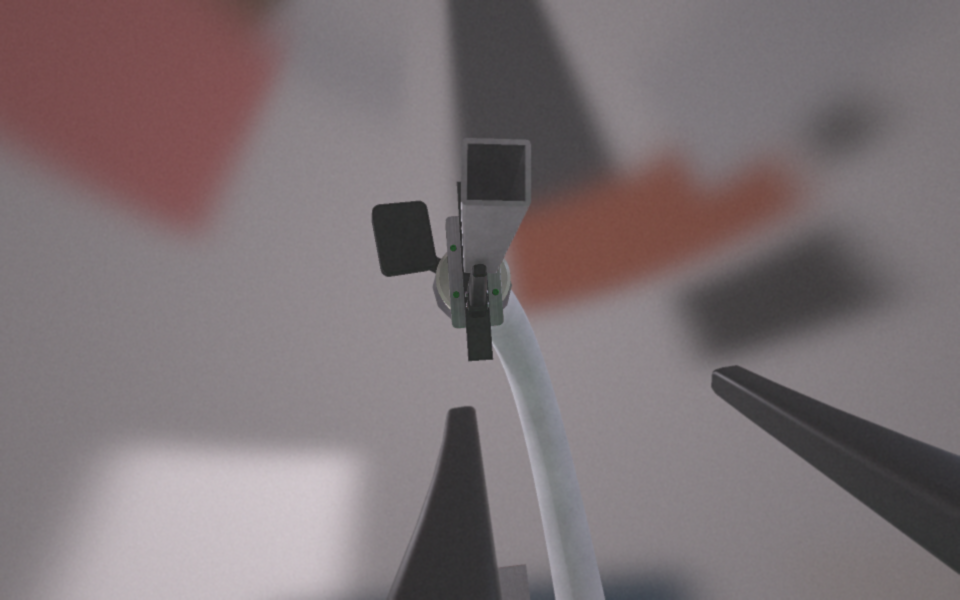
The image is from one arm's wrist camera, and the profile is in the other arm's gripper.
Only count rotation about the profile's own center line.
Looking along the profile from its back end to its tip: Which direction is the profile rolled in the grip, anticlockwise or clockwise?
Anticlockwise
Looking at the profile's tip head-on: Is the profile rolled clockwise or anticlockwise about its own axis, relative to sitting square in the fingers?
Clockwise
